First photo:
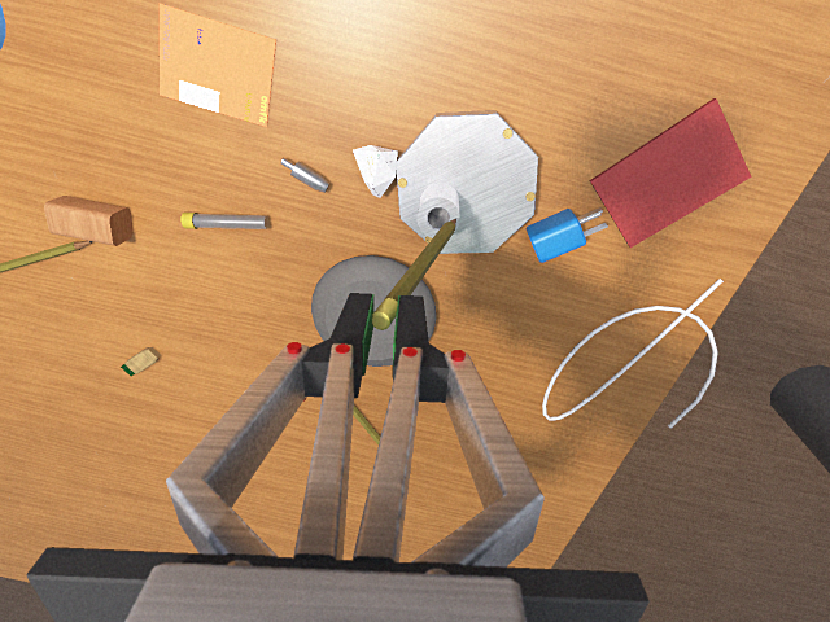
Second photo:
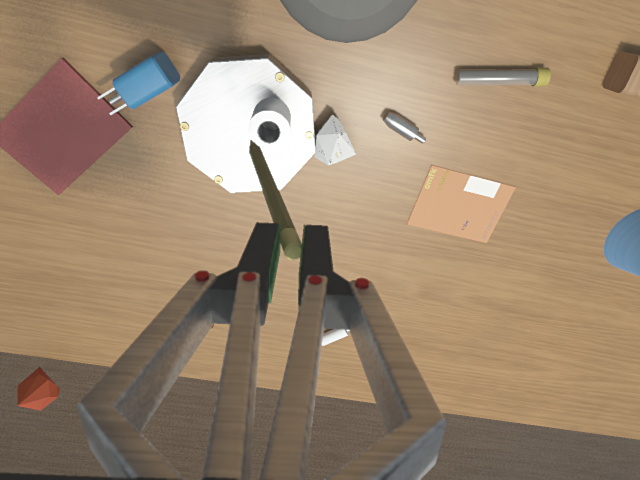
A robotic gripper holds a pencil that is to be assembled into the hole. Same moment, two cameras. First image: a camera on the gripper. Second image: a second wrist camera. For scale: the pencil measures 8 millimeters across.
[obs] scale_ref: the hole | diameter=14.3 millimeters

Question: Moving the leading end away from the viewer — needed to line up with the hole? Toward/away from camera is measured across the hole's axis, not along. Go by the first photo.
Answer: yes
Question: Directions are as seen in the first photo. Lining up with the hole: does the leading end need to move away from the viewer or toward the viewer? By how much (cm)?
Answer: 0.27 cm away
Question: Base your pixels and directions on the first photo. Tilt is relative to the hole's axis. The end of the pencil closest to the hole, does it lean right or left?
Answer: It leans right.
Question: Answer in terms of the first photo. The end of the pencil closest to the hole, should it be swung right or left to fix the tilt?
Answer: It should be swung left.
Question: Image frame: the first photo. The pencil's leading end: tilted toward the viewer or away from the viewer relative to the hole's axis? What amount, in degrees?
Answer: 1° away
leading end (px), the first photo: (456, 218)
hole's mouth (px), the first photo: (438, 218)
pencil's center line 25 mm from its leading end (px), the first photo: (447, 230)
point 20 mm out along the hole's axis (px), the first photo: (437, 228)
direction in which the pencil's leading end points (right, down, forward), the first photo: [0.28, -0.45, 0.85]
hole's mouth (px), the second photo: (268, 132)
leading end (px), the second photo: (250, 139)
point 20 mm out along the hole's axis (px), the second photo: (267, 141)
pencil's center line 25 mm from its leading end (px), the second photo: (255, 152)
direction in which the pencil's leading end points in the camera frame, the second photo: [-0.25, -0.50, 0.83]
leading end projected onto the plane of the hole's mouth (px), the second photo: (251, 136)
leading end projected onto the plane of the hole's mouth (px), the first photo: (456, 215)
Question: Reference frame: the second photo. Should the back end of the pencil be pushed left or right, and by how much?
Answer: Left, 12°
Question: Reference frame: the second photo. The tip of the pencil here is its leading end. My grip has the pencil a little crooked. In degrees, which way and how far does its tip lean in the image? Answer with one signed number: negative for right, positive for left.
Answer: 12°
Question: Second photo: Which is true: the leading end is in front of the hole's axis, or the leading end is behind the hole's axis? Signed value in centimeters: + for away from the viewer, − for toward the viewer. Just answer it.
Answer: 0.61
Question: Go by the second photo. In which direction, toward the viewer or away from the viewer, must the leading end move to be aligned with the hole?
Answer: toward
